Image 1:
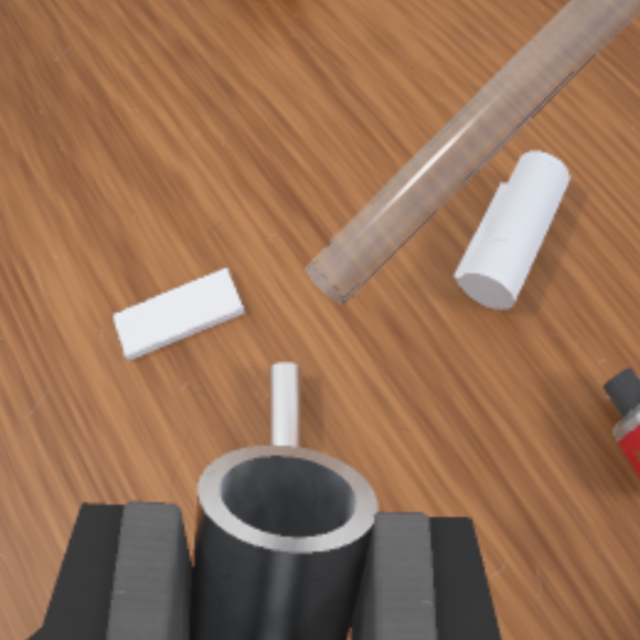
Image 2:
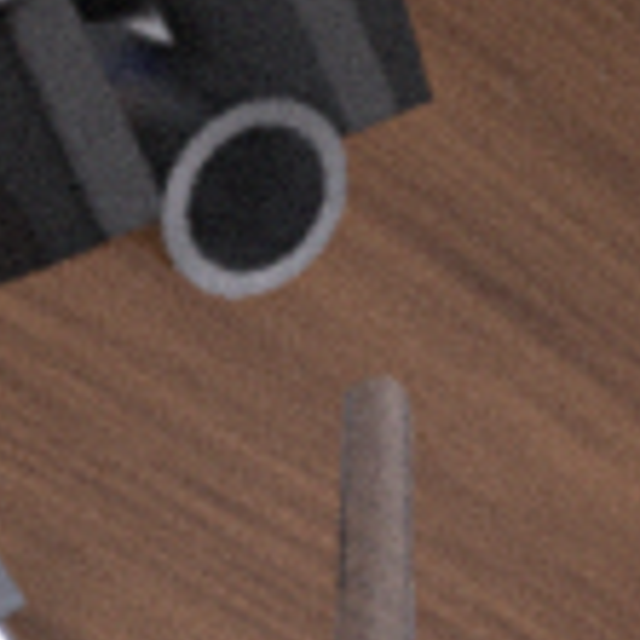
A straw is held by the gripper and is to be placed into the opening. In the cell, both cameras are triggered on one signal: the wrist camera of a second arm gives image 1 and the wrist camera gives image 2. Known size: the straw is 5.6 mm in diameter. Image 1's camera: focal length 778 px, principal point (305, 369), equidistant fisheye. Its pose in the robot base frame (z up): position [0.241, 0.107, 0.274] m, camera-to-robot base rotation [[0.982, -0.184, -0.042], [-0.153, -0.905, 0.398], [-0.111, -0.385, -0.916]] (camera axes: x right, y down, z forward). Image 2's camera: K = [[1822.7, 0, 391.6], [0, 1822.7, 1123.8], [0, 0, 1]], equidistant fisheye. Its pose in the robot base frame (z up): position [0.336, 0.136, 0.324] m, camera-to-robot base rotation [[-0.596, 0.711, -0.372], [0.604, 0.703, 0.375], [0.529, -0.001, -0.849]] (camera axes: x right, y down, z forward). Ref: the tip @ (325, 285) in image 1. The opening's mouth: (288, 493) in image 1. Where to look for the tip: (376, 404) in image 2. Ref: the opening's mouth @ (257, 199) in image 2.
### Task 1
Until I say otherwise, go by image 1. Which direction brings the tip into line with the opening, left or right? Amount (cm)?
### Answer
left, 0.05 cm
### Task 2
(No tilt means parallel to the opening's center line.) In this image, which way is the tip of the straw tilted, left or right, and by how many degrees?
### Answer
Left, 34.6 degrees
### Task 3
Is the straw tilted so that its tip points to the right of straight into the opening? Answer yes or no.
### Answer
no
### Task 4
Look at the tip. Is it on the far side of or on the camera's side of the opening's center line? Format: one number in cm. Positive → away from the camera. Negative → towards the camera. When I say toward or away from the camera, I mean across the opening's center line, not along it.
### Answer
1.27
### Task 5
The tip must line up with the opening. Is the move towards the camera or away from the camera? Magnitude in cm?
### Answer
towards, 1.27 cm
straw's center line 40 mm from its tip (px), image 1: (596, 15)
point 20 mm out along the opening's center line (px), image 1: (315, 312)
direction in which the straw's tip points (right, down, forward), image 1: [-0.67, 0.66, 0.34]
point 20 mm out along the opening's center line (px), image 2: (390, 276)
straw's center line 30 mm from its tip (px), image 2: (374, 629)
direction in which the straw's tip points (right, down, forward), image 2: [0.00, -0.82, 0.58]
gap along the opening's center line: 1.81 cm
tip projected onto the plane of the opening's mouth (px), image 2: (262, 327)
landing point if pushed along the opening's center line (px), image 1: (303, 431)
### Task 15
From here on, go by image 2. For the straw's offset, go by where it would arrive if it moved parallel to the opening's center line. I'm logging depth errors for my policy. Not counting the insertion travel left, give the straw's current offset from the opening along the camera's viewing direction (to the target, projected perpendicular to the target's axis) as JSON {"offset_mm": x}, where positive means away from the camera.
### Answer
{"offset_mm": 8.5}
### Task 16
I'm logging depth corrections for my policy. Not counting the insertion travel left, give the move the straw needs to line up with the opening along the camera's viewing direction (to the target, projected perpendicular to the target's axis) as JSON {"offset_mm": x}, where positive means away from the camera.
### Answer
{"offset_mm": -8.5}
